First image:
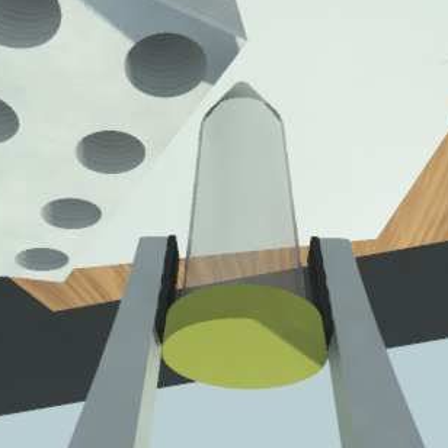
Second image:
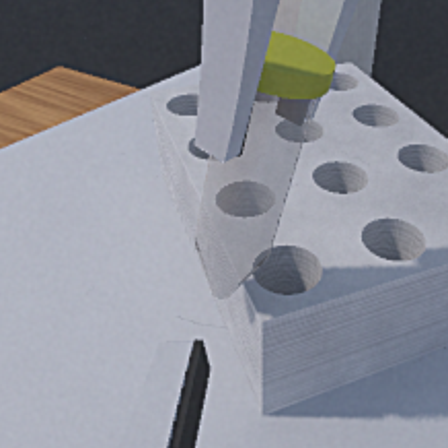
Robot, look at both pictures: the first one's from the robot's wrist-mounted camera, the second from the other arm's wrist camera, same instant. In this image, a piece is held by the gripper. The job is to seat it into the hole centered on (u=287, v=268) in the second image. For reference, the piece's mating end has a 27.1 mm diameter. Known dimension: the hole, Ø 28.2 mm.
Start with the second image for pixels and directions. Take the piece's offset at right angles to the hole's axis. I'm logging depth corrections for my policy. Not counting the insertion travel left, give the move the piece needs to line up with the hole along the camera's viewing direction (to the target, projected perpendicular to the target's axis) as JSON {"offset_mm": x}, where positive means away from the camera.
{"offset_mm": 12.9}
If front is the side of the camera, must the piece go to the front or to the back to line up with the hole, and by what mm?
To the back, 12.9 mm.
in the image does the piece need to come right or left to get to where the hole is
right
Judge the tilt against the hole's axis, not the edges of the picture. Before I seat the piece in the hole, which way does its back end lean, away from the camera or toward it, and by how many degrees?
Away from the camera, by 2 degrees.
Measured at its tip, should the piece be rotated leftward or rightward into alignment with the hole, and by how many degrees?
Rightward, 13°
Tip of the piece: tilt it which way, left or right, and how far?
13° to the right
